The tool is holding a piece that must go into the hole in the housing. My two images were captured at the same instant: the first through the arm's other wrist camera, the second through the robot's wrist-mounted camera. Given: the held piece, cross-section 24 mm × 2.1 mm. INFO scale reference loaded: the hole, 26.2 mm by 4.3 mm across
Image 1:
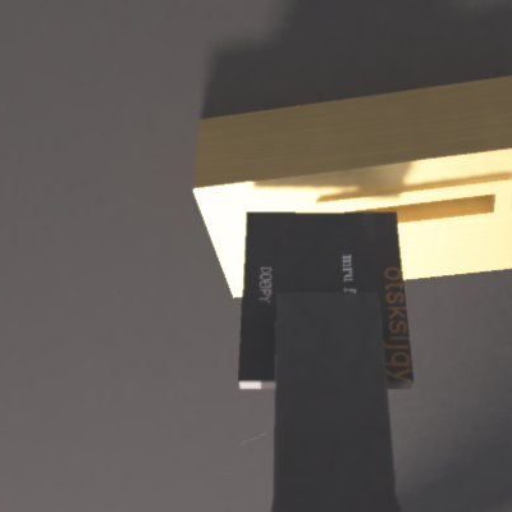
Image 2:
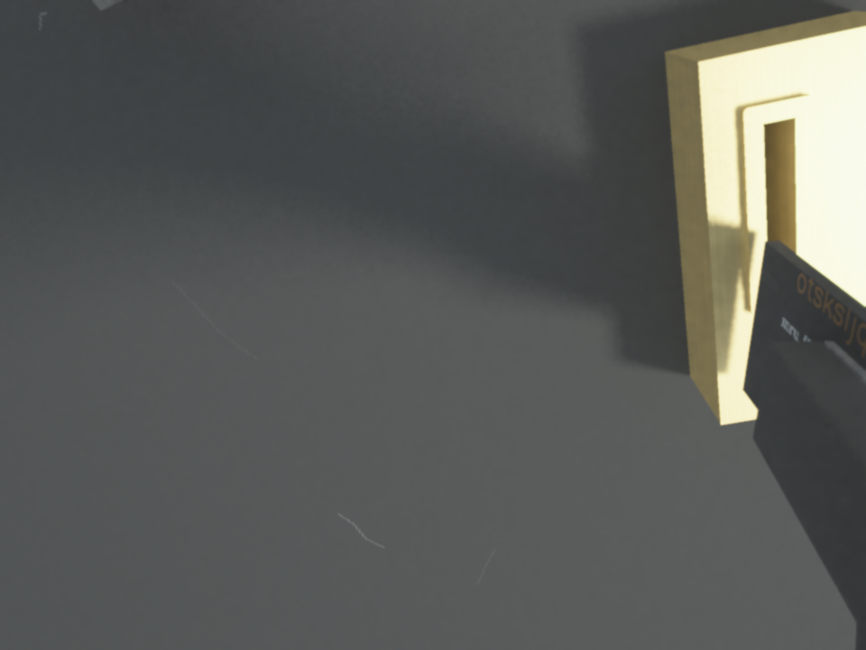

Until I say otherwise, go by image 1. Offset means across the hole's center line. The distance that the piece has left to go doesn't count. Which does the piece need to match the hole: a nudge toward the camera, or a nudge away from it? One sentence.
It needs a nudge away from the camera.

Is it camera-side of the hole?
Yes.

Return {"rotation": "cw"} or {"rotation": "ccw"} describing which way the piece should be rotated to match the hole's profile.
{"rotation": "ccw"}

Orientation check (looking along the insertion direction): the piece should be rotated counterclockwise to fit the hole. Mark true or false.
True

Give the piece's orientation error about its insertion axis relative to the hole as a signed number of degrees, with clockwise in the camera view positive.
9.7°

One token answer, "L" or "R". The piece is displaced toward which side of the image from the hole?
L

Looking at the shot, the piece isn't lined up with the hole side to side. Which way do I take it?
Right

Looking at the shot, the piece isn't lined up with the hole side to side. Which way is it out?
Left
